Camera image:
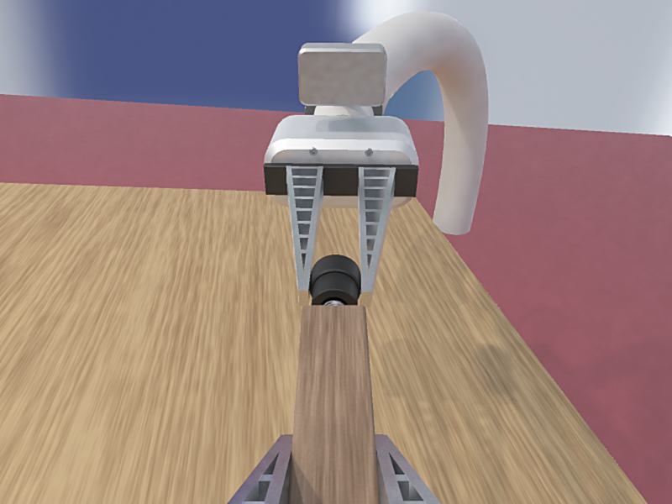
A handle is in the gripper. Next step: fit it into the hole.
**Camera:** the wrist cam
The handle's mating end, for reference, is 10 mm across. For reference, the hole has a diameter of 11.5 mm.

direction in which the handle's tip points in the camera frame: [0.00, -0.55, 0.83]
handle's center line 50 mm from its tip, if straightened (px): [328, 416]
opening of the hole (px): [334, 308]

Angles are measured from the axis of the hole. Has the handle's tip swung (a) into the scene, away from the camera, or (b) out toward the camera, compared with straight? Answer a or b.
b
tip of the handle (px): [334, 310]
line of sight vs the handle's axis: 41 deg

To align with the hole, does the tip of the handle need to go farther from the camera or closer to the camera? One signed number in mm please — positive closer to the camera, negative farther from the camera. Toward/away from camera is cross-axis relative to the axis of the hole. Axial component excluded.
-4

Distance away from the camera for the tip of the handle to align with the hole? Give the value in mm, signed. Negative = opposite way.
+4
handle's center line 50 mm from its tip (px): [333, 419]
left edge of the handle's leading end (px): [321, 309]
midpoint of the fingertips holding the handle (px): [333, 448]

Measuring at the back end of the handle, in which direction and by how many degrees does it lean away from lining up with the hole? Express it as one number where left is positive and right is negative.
-2°

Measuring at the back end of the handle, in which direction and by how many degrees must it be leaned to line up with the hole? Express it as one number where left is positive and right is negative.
+2°
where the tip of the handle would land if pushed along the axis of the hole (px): [334, 299]
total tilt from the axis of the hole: 3 deg
